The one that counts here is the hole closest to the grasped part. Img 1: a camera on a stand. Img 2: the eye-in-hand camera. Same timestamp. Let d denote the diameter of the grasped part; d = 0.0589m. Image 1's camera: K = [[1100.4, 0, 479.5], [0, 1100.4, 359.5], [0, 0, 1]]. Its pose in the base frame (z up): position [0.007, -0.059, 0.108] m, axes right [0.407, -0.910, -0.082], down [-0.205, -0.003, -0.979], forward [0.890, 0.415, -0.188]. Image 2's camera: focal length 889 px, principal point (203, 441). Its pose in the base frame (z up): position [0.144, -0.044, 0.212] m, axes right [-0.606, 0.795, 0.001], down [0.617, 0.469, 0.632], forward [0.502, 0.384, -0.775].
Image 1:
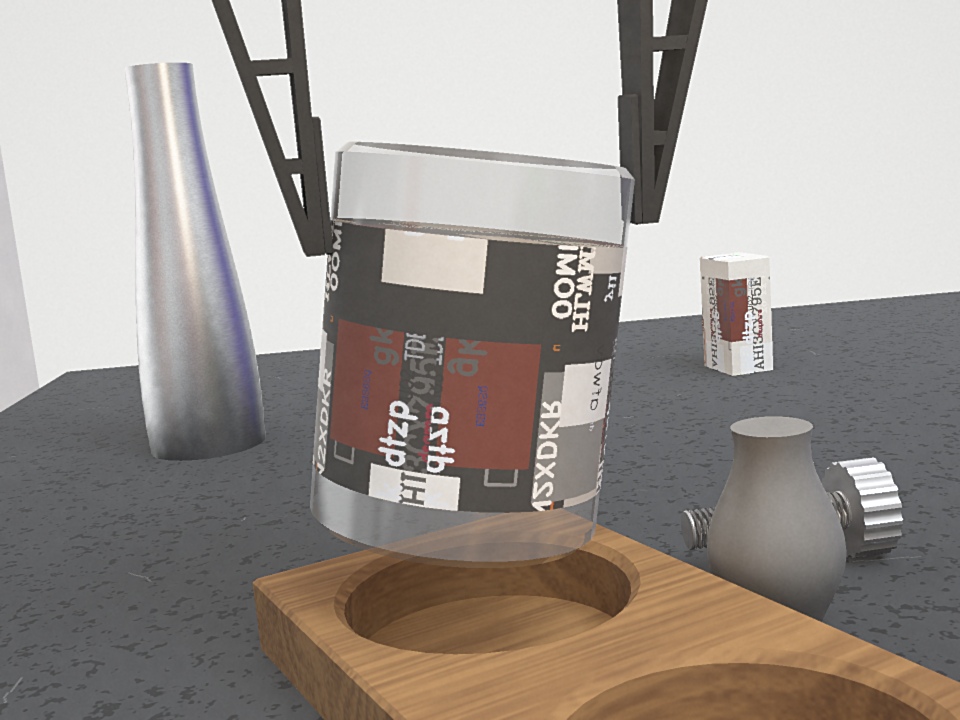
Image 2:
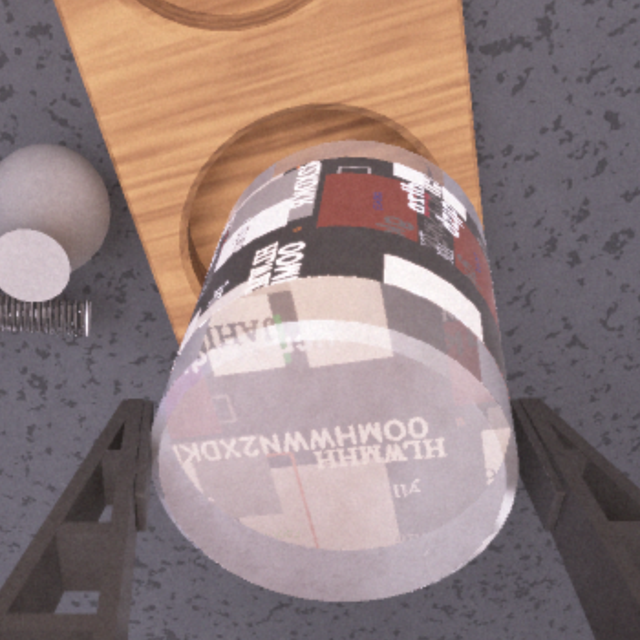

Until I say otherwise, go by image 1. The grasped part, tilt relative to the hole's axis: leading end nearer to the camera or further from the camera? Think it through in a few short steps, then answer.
If it were straight, the grasped part would be seen about 71° from end-on
It's seen about 73° from end-on
Its rear end leans 73 - 71 = 2° further from the camera, so its leading end points nearer to the camera
Final answer: Nearer
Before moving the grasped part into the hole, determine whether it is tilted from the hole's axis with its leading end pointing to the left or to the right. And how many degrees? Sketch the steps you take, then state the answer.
Leading end at (452, 521)
50 mm back along its center line: (474, 281)
If it were straight, that would be at (430, 282)
The difference has a component of 43.9 px to the right
At about 5.01 px/mm, that's 43.9 / 5.01 = 8.8 mm
Its rear end leans asin(8.8 / 50) = 10° that way, so its leading end points to the left
Final answer: Left, 10°
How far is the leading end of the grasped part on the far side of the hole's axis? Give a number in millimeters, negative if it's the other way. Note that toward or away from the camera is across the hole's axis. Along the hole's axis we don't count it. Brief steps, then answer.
Image 1: leading end at (452, 521), hole at (486, 584)
Image 2: leading end at (349, 266), hole at (314, 240)
Let g be the gap along the axis, d the offset away from image 1's camera, and s the offset to the right in image 1
s ≈ -5.9 mm
In image 1 it looks 13.3 mm out along the axis: 0.93 g + 0.38 d + 0.01 s = 13.3
In image 2 it looks 7.5 mm out along the axis: 0.46 g + 0.8 d - 0.39 s = 7.5
Solving: g = 15.3 mm, d = -2.3 mm
Final answer: -2.3
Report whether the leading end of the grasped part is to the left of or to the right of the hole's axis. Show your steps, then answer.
Leading end at (452, 521), hole at (486, 584)
Gap along the axis ≈ 15.3 mm
Pushed straight in, it lands at (458, 591)
Its miss has a component of 28.2 px to the left
Scale that way ≈ 4.74 px/mm
Offset = 28.2 / 4.74 = 5.9 mm
Final answer: Left
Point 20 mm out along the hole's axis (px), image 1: (478, 494)
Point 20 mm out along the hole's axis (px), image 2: (323, 281)
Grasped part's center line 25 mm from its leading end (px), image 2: (343, 324)
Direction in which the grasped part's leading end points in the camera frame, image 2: [0.18, -0.62, 0.77]
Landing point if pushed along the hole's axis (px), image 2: (341, 235)
